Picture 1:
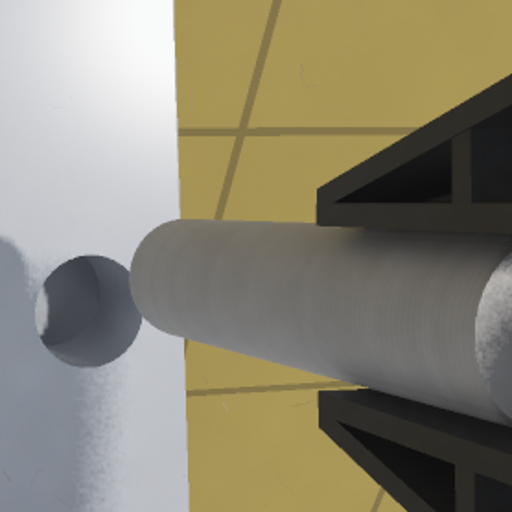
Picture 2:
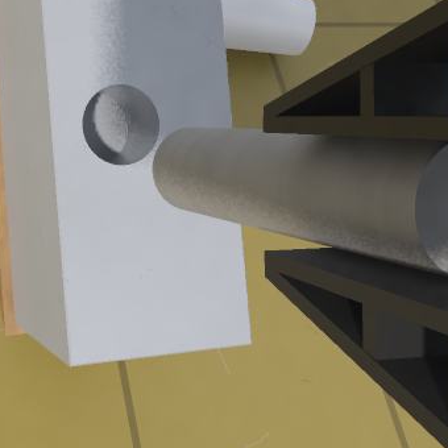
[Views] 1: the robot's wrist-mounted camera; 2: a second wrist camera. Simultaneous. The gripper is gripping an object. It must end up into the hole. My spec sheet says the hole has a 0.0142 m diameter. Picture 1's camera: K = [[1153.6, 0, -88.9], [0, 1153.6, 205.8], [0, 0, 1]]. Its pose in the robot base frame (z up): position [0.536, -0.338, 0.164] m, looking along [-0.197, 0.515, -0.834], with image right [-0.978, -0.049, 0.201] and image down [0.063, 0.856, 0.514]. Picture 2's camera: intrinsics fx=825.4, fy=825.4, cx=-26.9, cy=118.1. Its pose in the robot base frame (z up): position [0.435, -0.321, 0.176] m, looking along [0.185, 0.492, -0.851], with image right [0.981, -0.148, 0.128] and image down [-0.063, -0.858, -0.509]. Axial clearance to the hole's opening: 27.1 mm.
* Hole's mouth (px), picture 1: (89, 311)
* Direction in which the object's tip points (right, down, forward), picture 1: [-0.19, 0.00, 0.98]
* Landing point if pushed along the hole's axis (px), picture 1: (90, 249)
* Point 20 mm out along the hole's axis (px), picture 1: (155, 340)

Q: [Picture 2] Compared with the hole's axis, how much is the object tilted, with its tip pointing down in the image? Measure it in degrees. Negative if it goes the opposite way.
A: -4

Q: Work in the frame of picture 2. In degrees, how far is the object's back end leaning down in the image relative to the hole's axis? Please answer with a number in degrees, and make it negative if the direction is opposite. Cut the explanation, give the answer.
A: +4
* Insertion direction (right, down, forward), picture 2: [-0.18, 0.06, 0.98]
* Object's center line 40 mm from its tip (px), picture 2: (382, 195)
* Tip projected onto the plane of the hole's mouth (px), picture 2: (123, 169)
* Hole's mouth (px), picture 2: (121, 124)
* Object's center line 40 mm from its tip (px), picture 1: (438, 315)
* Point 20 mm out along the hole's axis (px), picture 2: (168, 117)

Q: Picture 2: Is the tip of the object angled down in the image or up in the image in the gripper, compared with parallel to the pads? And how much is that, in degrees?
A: 0 degrees
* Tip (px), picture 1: (184, 277)
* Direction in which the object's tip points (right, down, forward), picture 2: [-0.19, 0.00, 0.98]
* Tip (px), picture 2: (191, 168)
